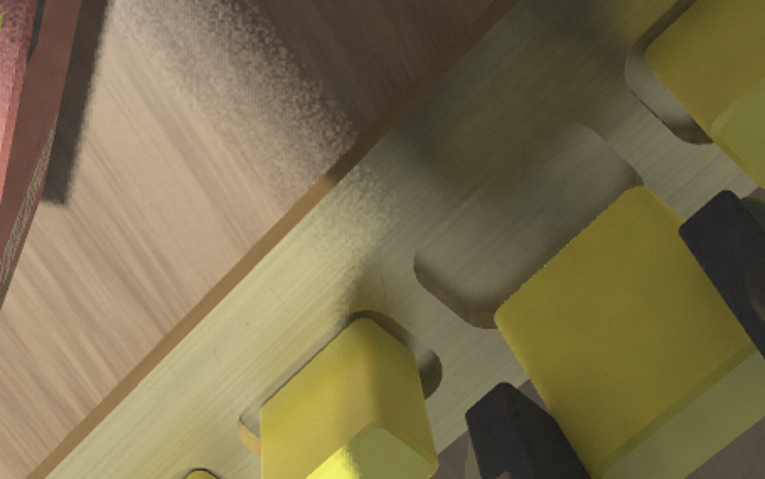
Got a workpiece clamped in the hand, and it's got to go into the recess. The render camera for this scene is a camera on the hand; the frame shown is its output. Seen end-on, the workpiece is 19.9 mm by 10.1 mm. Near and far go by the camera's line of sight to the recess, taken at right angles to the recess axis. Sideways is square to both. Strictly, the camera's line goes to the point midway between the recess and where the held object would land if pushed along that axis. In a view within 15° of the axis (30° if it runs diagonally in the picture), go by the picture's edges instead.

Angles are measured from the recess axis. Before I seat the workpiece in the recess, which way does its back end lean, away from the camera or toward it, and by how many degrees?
Away from the camera, by 18 degrees.
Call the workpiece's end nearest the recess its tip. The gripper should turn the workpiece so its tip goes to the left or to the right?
So the tip goes to the right.
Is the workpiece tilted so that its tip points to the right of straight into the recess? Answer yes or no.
no
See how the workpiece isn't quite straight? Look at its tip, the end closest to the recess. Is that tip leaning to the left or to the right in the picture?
Left
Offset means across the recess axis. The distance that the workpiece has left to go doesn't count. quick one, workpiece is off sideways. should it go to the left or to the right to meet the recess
to the left
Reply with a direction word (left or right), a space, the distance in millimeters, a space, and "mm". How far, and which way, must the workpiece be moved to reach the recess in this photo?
left 3.9 mm
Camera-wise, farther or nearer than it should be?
Nearer
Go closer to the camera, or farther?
Farther.
